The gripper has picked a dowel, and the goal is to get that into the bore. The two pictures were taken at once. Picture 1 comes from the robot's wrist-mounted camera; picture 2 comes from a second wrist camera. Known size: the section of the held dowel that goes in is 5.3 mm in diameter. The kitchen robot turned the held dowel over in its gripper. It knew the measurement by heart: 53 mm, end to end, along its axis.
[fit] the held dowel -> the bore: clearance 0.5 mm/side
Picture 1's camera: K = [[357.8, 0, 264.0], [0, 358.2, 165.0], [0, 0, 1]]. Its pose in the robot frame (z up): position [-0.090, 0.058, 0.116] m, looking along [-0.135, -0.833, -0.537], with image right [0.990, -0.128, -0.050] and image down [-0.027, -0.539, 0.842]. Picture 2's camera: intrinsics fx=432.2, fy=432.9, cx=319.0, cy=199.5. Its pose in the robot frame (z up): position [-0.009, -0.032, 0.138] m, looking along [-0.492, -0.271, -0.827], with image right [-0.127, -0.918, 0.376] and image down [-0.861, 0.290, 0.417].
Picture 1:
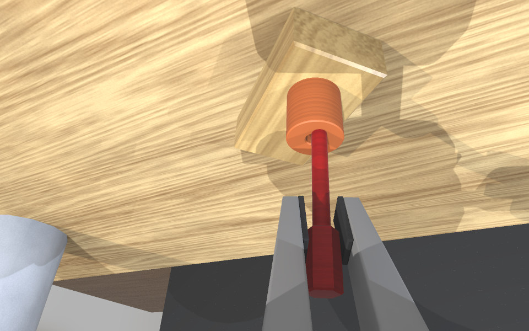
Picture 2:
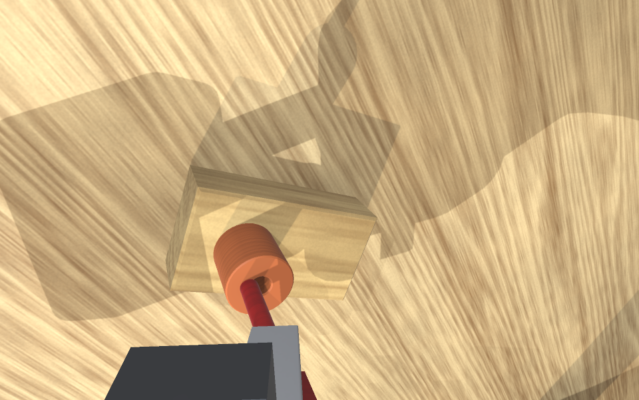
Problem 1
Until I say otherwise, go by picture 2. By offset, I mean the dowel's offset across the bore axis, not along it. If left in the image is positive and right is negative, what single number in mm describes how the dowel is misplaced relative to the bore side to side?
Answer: +3.1 mm
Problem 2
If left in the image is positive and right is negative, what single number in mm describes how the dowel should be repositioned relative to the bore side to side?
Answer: -3.1 mm
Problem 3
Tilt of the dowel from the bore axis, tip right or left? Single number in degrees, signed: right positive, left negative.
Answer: 1.2
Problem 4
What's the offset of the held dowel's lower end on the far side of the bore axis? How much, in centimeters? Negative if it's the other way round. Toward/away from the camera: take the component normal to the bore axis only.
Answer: -0.19
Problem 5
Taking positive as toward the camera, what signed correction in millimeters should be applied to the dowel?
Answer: -1.9 mm
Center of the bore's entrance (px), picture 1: (314, 139)
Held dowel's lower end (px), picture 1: (319, 134)
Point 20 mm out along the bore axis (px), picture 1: (316, 190)
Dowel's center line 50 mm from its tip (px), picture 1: (323, 283)
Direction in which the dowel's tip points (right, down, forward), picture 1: [0.06, -0.83, 0.55]
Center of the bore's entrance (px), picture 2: (260, 286)
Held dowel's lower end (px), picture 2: (249, 287)
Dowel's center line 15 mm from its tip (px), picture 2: (262, 322)
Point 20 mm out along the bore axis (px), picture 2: (282, 333)
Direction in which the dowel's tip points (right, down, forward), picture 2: [-0.36, -0.43, 0.83]
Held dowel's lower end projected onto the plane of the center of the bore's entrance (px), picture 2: (248, 286)
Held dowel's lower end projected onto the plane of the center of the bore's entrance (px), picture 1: (319, 133)
